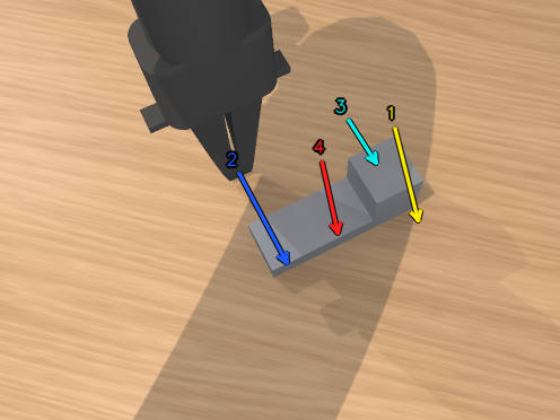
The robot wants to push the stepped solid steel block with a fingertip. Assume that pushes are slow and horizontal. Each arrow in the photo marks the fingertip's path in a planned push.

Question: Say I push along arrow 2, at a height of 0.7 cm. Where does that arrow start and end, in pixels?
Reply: From (239, 173) to (286, 262)

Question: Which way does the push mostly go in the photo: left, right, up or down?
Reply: down

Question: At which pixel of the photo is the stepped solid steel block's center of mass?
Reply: (351, 202)

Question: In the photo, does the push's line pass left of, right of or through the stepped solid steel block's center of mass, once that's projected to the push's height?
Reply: Left of it

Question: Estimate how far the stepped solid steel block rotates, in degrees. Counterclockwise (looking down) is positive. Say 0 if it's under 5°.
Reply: 28
